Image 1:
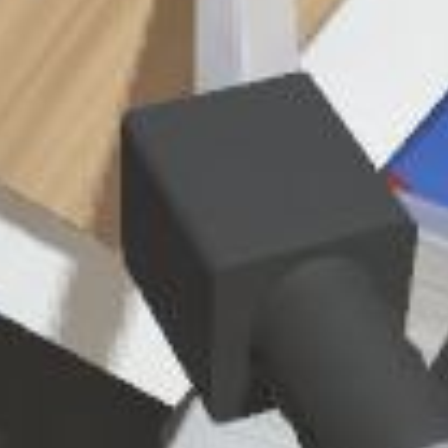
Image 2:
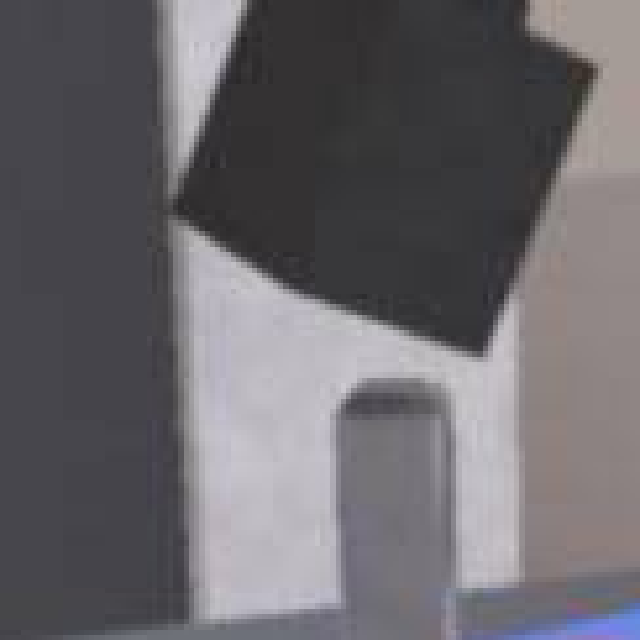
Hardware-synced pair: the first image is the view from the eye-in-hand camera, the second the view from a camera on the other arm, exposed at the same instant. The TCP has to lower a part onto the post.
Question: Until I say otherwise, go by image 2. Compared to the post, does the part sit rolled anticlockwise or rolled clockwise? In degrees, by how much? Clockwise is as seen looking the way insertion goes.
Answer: anticlockwise, 35.3°
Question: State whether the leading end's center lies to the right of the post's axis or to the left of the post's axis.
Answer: left
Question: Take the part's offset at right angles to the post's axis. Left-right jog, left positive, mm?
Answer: -4.3 mm
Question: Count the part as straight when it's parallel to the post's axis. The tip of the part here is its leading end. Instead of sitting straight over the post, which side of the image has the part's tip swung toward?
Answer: Left
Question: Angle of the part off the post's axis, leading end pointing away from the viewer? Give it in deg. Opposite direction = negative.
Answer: -4.1
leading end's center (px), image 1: (213, 169)
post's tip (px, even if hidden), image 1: (251, 157)
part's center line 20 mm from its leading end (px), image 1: (308, 318)
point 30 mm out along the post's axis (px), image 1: (260, 354)
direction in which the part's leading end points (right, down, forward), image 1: [-0.40, -0.69, 0.60]
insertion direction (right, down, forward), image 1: [-0.03, -0.63, 0.77]
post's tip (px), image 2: (393, 385)
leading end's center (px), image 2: (326, 287)
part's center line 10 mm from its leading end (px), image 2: (380, 147)
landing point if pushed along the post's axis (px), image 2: (330, 384)
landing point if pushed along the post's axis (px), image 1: (213, 131)
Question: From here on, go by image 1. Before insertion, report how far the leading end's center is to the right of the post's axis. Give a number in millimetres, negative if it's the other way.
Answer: -3.4
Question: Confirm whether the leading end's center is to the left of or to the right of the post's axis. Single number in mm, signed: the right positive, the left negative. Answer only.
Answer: -3.4
